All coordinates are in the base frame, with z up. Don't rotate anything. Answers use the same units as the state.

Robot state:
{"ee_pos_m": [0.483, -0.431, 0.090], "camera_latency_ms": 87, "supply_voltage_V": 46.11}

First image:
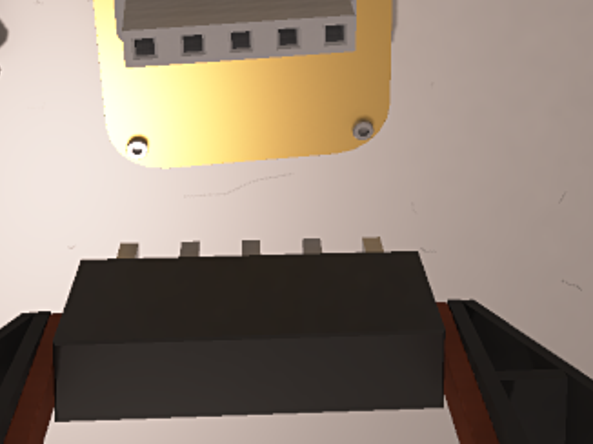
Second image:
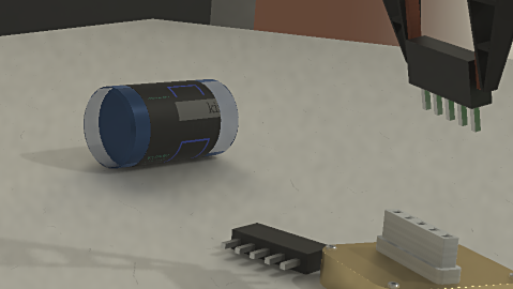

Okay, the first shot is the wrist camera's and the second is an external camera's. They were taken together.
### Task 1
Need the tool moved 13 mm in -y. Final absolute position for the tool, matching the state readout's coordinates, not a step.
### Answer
[0.483, -0.444, 0.090]
